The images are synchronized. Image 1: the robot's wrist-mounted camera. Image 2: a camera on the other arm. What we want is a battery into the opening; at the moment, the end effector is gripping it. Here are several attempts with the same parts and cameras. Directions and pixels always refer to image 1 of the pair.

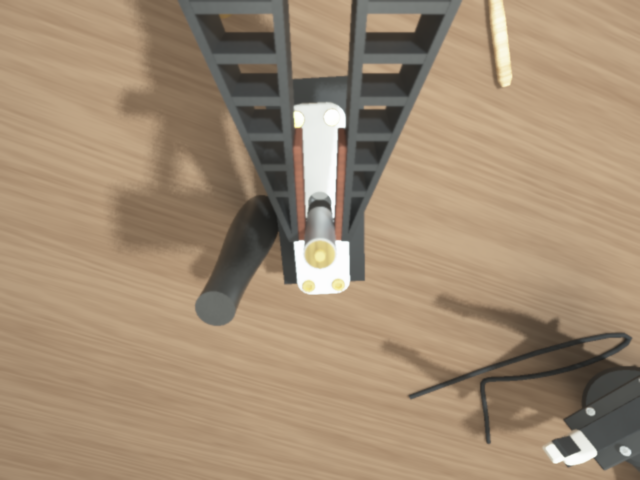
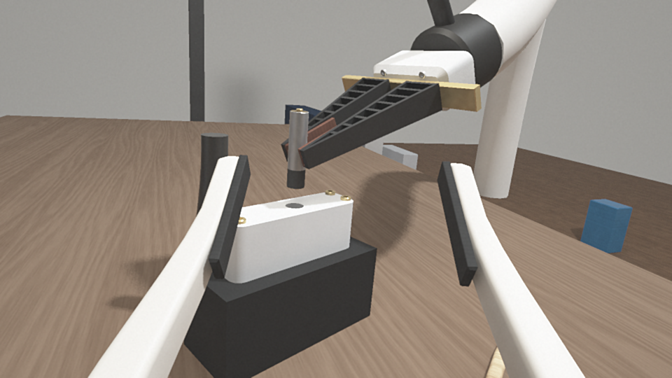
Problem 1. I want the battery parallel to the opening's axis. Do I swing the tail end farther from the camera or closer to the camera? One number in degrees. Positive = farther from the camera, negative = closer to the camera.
0

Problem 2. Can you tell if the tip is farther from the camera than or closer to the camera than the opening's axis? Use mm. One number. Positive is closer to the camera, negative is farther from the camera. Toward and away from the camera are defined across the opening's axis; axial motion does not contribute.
0.0
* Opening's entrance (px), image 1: (320, 203)
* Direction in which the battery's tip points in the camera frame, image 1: [0.00, -0.38, 0.93]

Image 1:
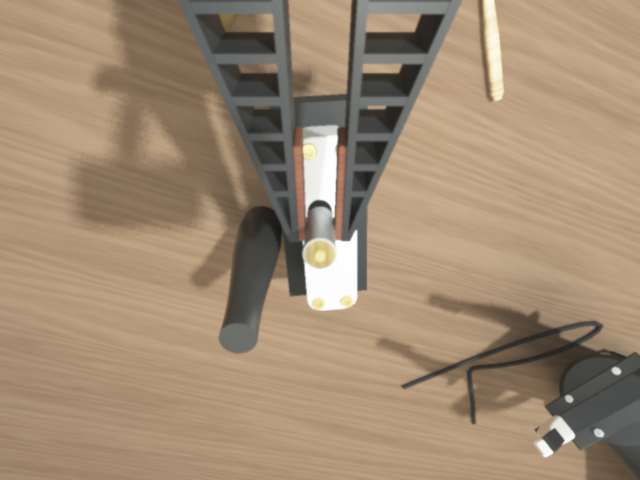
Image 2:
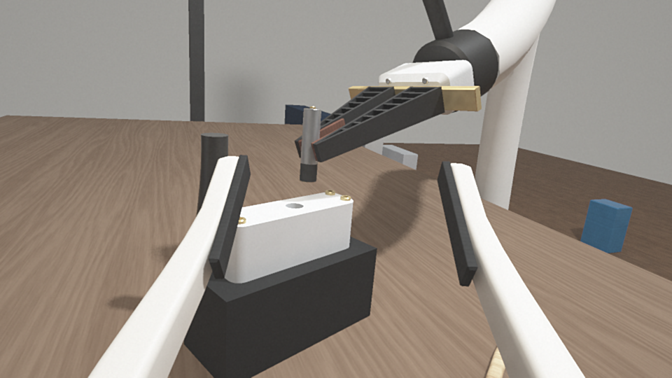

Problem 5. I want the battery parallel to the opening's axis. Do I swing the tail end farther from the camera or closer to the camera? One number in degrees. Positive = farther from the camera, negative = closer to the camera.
4

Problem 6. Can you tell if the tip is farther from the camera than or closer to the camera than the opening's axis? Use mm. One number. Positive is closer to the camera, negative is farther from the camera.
14.2
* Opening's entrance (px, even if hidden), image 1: (330, 228)
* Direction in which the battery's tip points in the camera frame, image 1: [0.00, -0.38, 0.93]

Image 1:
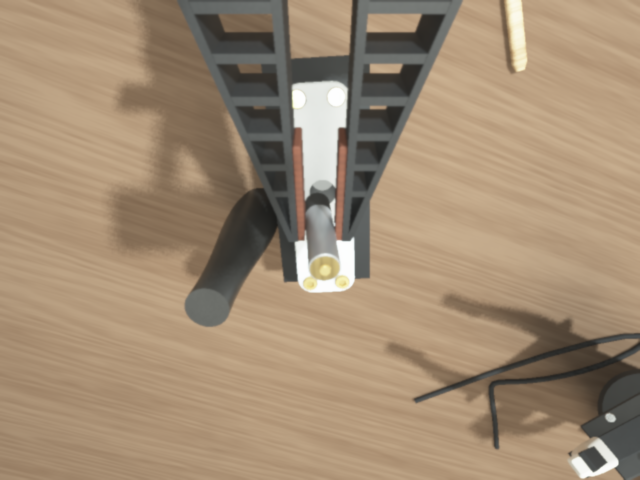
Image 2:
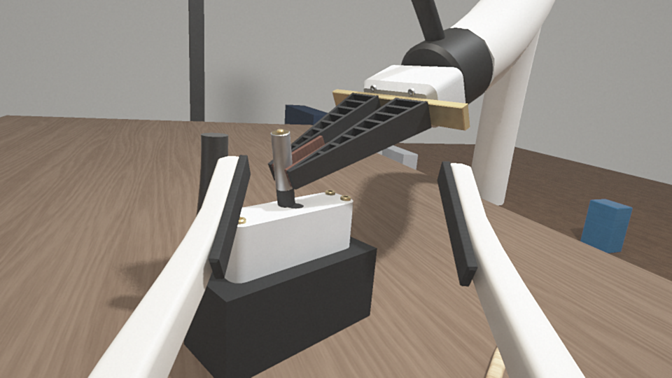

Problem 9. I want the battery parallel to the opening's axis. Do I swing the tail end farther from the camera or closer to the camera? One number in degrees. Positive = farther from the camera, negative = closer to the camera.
-11

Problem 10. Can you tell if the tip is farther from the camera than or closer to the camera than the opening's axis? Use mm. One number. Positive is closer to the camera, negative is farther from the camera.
-4.3
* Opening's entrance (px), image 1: (322, 193)
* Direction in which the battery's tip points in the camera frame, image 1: [-0.06, -0.54, 0.84]

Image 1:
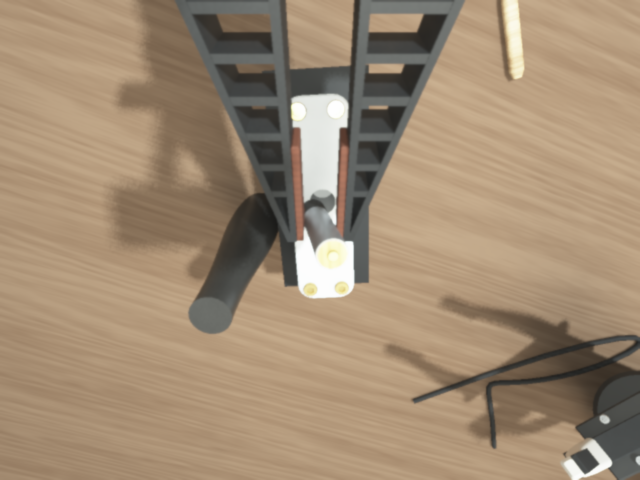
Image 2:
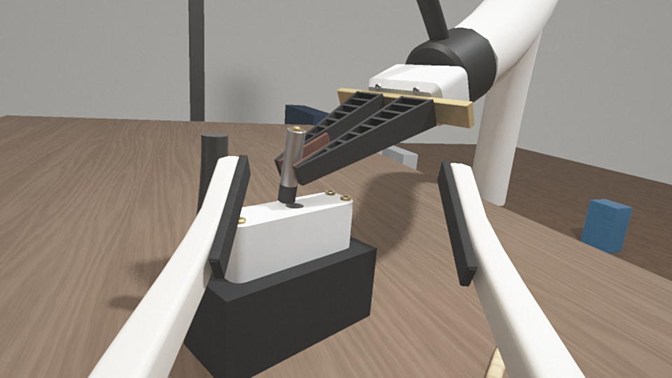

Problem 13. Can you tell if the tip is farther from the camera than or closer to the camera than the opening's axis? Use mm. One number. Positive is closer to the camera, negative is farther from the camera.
-3.3
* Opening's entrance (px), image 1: (322, 202)
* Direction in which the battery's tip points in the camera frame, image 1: [-0.16, -0.38, 0.91]

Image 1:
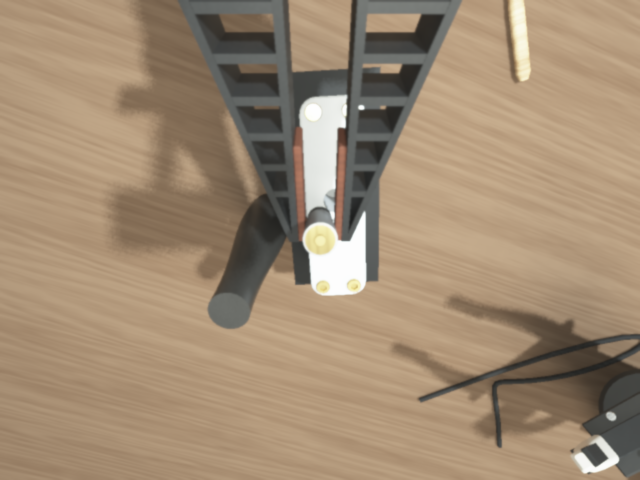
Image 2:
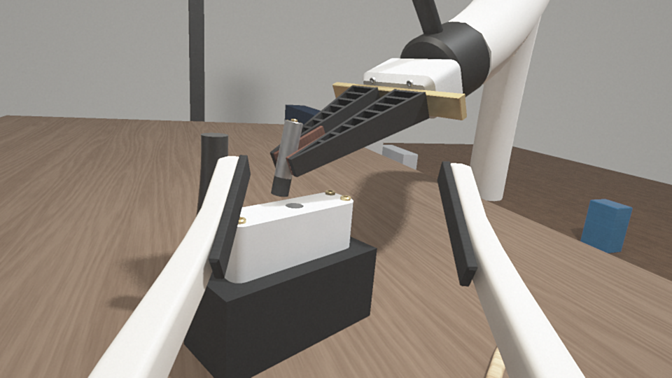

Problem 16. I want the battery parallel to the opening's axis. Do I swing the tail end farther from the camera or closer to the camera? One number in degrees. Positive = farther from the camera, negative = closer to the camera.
10

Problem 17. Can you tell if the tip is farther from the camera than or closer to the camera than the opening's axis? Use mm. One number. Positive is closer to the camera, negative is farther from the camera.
-5.7
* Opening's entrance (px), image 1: (336, 200)
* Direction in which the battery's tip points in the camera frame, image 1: [0.00, -0.20, 0.98]

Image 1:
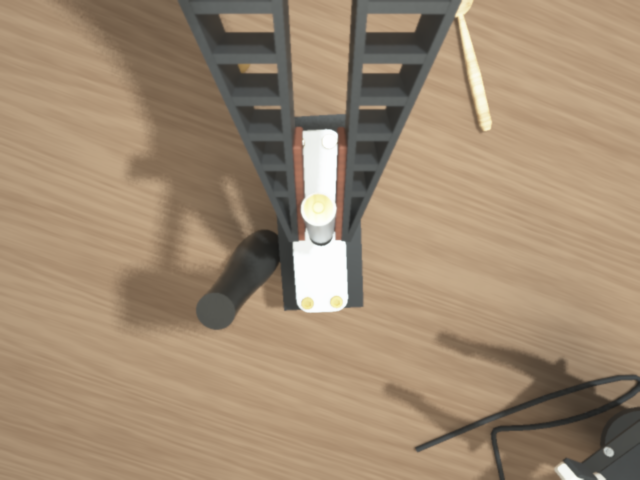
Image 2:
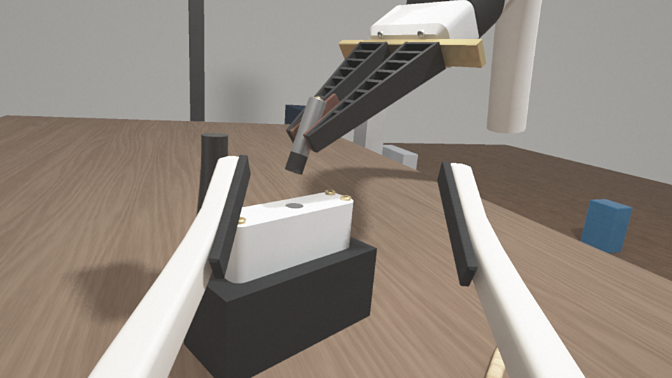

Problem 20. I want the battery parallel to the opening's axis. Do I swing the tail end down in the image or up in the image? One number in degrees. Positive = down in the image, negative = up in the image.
20

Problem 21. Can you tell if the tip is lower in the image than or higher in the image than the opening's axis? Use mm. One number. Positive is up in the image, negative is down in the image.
-3.2
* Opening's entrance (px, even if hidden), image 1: (318, 220)
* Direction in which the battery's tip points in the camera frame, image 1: [0.02, 0.16, 0.99]
